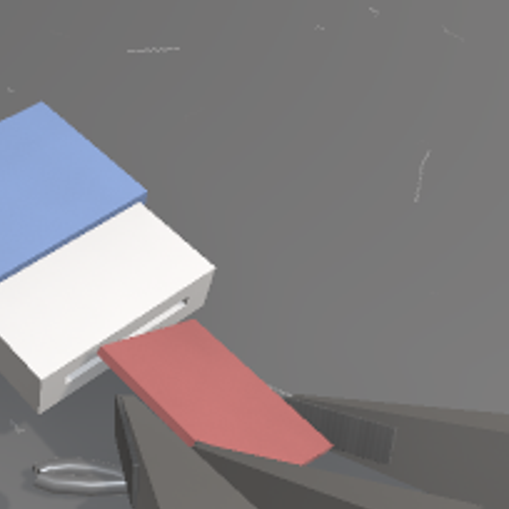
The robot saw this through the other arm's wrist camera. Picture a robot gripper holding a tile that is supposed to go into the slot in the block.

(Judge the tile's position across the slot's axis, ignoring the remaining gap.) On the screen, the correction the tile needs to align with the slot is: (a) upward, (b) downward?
(b) downward
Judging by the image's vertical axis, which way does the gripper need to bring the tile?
Down
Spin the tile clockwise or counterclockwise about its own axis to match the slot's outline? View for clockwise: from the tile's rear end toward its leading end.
counterclockwise
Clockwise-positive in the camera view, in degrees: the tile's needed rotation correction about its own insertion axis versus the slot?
-26.2°
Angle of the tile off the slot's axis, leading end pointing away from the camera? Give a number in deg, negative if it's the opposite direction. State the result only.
0.0
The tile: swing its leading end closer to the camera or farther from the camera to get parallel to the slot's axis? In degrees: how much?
0.0 deg
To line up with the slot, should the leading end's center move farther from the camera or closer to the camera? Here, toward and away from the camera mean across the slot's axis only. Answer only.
closer
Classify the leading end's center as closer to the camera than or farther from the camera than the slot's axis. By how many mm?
3 mm farther
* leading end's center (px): (147, 334)
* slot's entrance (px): (128, 339)
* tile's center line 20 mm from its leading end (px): (201, 386)
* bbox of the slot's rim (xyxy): [65, 296, 188, 384]
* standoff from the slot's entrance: 2 mm
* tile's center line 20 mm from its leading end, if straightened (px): (201, 386)
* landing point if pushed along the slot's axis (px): (143, 330)
